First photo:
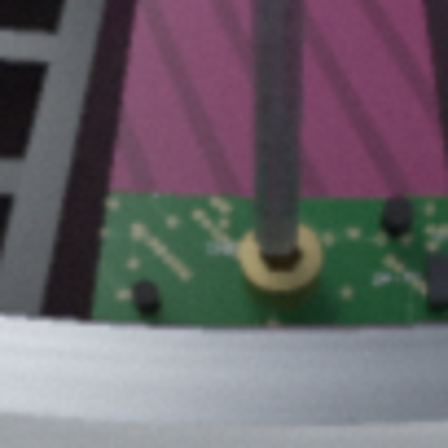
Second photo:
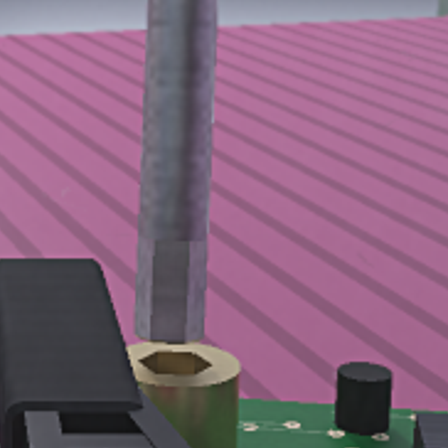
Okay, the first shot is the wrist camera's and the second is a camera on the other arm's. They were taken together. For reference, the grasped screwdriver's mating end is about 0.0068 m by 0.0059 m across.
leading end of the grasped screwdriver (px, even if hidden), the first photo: (276, 242)
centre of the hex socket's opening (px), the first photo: (281, 254)
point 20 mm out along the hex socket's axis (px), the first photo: (281, 196)
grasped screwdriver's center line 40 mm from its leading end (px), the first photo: (277, 62)
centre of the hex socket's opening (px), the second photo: (175, 362)
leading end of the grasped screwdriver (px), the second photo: (168, 340)
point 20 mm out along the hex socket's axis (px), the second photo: (181, 161)
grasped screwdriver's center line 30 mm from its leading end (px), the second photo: (181, 29)
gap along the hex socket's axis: 1.8 mm
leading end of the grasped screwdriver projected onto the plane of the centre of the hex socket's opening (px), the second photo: (167, 357)
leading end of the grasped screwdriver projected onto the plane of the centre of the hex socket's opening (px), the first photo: (276, 247)
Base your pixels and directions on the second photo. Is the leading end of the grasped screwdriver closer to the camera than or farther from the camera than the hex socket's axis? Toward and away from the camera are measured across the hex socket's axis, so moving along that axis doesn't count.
farther
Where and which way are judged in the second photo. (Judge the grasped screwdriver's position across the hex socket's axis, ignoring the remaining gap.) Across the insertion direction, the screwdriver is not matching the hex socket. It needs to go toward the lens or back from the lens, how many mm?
Toward the lens, 1.3 mm.
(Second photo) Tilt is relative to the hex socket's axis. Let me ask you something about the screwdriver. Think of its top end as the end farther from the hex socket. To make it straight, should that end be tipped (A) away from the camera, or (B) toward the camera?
B
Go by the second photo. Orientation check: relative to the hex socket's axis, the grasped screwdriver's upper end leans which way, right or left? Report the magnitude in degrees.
right, 0.7°
